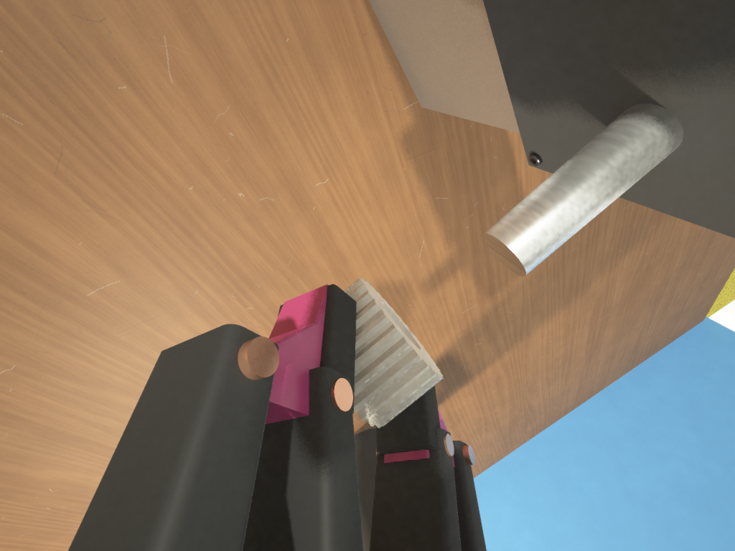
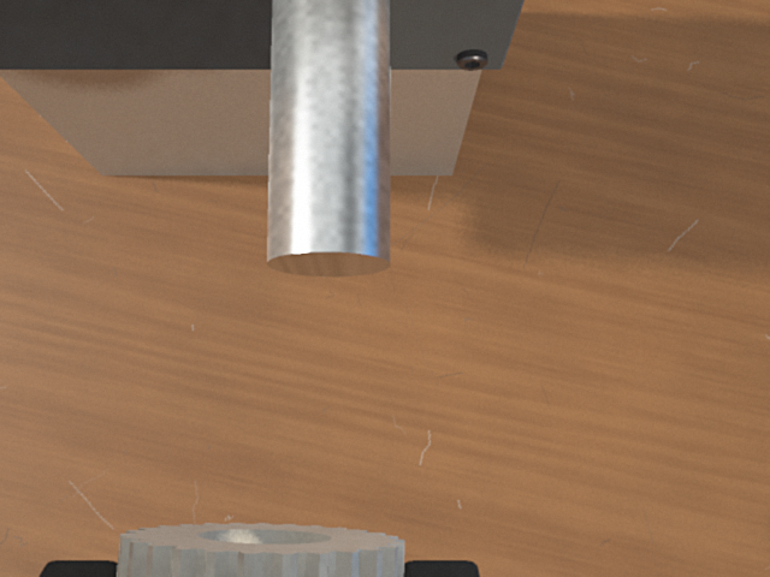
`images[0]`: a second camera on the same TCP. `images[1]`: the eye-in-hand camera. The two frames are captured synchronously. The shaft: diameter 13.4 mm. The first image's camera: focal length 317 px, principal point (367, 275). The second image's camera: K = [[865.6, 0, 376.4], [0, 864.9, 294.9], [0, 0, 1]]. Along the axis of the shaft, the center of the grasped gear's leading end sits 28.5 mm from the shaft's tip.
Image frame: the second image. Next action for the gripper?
Shift the grasped gear 6.2 mm right. Then push it straight on.
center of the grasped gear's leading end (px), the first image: (401, 325)
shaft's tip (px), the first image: (503, 254)
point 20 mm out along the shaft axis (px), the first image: (438, 310)
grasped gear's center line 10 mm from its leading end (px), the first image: (367, 352)
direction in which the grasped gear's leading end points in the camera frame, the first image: [0.76, -0.64, -0.06]
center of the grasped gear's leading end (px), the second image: (265, 536)
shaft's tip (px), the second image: (328, 265)
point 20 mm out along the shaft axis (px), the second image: (327, 451)
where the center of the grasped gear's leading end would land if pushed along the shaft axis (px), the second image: (271, 263)
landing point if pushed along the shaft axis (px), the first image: (499, 240)
